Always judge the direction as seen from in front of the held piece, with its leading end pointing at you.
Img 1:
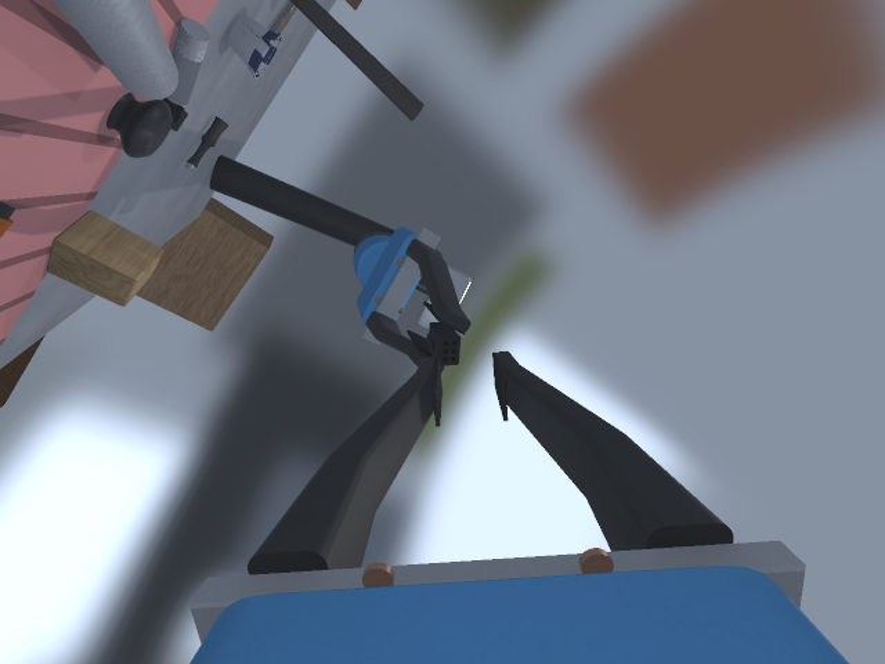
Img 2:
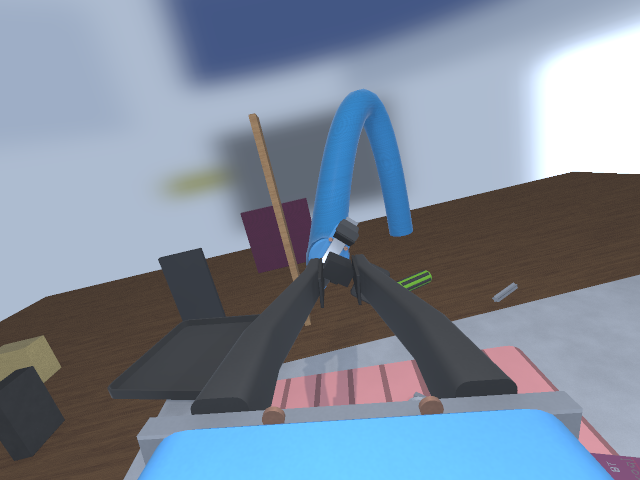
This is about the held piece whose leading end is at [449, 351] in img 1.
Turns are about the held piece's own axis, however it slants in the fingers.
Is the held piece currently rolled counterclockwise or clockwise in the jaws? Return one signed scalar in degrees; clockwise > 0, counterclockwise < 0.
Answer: -29
